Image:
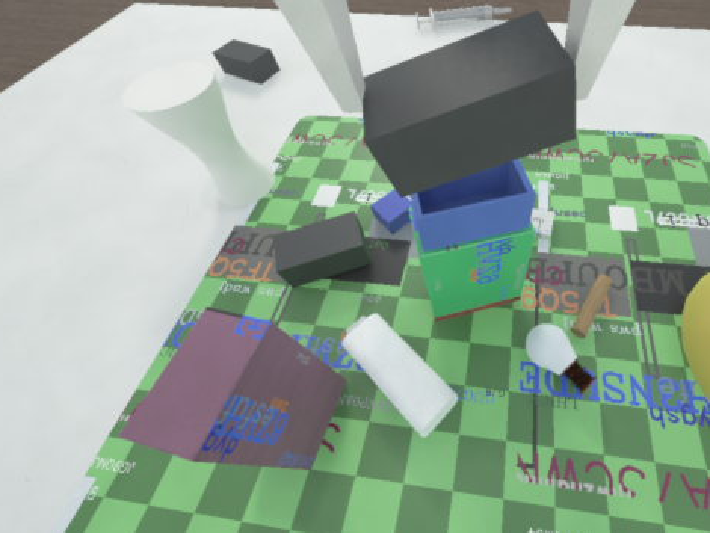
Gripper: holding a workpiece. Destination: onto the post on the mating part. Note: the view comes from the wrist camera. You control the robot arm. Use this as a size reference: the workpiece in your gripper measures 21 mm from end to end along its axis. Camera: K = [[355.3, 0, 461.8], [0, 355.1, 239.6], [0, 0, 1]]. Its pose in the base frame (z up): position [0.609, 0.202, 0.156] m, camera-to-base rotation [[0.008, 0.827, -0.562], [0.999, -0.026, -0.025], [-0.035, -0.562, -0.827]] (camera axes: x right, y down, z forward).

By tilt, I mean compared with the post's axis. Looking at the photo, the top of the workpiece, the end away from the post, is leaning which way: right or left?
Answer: left
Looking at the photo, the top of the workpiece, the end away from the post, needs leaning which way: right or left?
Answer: right
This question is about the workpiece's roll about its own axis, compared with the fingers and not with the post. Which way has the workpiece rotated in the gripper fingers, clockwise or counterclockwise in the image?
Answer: Counterclockwise
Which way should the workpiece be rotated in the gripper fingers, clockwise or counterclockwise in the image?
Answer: Clockwise
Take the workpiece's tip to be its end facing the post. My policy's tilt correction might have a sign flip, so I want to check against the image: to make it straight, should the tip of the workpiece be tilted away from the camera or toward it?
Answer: The tip should be tilted toward the camera.
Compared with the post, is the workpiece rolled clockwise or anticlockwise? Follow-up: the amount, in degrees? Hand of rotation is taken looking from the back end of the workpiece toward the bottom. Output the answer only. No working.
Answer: clockwise, 4°
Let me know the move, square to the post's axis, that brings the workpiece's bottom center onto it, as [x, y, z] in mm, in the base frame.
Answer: [-11.8, -2.5, 0.0]
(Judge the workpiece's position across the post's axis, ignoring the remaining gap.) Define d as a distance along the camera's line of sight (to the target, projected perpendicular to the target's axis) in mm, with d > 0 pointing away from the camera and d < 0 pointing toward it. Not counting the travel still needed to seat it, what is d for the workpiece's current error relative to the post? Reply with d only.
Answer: -12
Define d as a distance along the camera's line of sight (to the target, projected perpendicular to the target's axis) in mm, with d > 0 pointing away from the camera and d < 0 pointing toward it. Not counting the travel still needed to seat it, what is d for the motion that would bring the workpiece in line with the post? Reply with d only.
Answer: 12
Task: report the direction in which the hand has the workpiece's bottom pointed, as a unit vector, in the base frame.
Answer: [-0.03, 0.24, -0.97]
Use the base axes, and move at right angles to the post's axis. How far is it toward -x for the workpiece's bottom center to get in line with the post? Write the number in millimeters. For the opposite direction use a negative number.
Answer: 12
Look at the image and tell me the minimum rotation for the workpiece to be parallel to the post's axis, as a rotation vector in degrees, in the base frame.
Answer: [-14, -2, 0]
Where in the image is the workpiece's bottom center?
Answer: (476,138)
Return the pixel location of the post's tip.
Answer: (468,183)
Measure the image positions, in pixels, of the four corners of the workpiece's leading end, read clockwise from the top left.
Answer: (394,136), (544,82), (576,139), (401,198)
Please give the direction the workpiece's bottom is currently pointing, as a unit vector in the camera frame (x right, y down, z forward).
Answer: [0.27, 0.51, 0.81]
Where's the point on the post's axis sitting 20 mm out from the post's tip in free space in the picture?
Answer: (467,141)
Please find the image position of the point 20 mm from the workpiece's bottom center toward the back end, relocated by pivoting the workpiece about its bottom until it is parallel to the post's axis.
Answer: (476,70)
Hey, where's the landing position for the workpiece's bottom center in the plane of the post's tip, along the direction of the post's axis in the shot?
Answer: (476,207)
